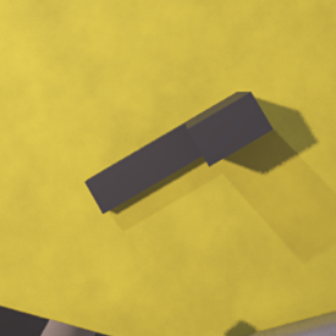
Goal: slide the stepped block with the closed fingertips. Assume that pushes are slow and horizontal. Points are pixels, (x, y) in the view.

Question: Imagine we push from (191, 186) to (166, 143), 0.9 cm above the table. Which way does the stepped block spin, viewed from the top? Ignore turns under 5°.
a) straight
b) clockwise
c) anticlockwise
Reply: b

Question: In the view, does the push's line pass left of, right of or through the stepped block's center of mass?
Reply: Left of it

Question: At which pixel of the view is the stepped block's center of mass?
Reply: (201, 137)
